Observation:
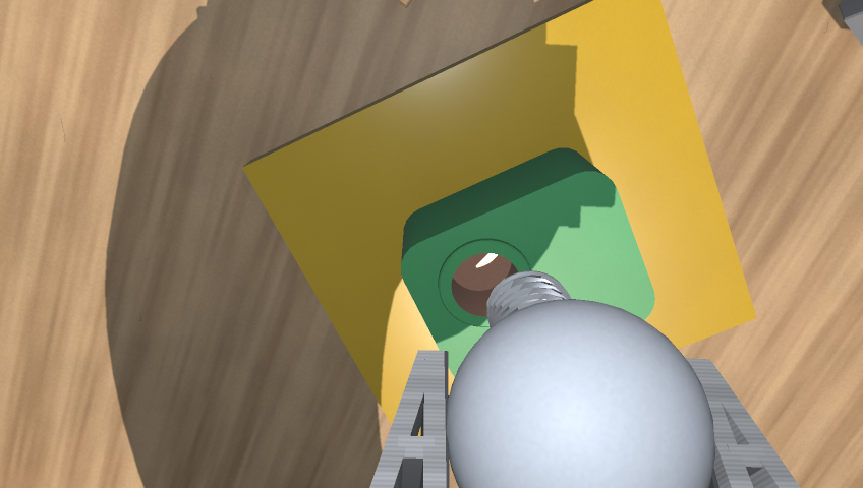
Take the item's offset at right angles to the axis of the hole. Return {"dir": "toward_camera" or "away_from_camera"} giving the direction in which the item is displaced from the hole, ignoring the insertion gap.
{"dir": "toward_camera"}
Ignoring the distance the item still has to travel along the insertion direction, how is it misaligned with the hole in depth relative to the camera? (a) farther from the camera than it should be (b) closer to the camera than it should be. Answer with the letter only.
b
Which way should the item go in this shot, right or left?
It should go left.
